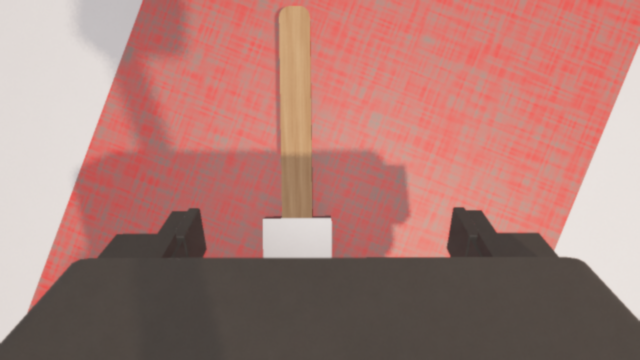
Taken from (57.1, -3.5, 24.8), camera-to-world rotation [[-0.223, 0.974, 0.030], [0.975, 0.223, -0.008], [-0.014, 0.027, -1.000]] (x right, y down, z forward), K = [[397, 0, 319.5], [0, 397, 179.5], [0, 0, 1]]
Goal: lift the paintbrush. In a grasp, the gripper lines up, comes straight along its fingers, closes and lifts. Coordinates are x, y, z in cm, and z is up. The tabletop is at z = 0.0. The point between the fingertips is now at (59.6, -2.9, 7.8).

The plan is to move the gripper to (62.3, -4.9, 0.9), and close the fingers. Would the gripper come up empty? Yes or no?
No
